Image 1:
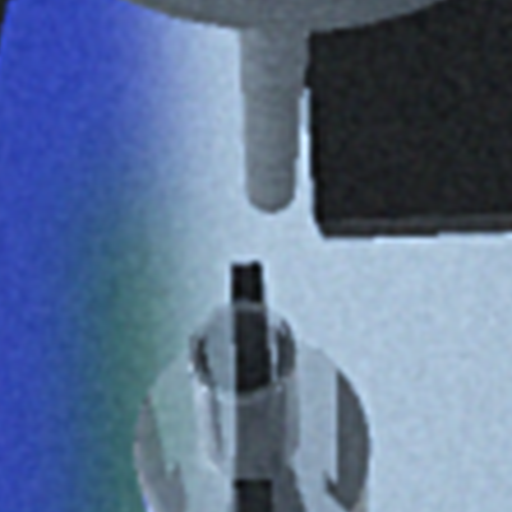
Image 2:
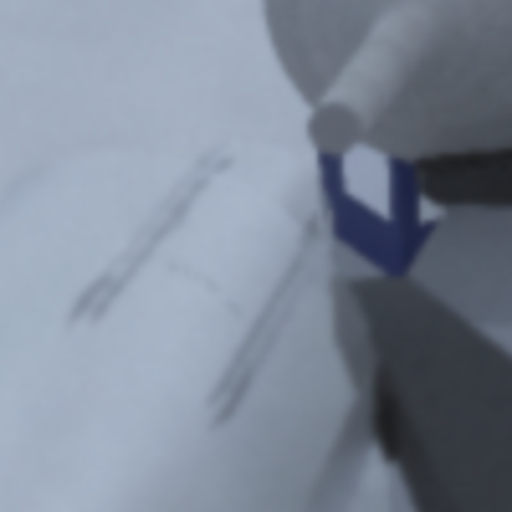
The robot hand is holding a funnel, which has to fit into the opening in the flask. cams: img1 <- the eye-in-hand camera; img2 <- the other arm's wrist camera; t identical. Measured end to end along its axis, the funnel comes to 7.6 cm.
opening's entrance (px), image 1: (241, 350)
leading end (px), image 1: (270, 190)
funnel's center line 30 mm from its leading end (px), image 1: (273, 35)
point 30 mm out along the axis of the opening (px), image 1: (229, 238)
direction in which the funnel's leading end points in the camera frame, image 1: [0.04, 0.63, 0.77]
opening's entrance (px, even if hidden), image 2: (252, 217)
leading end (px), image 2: (334, 128)
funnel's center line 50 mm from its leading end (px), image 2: (420, 16)
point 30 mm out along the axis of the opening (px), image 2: (329, 107)
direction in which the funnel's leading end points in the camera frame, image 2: [-0.38, 0.40, -0.84]
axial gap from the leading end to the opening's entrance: 38.1 mm
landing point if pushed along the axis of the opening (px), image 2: (239, 271)
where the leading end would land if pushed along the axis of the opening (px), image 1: (280, 338)
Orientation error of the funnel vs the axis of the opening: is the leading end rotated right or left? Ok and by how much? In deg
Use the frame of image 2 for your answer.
left, 0.3°
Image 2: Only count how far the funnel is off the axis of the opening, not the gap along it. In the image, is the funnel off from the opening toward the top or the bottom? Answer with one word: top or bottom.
bottom
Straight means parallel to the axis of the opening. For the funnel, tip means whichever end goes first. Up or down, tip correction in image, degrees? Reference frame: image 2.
Down 2.2°
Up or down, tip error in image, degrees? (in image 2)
Up 2.2°
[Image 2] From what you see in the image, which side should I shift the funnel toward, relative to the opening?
The right
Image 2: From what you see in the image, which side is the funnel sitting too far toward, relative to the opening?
The left
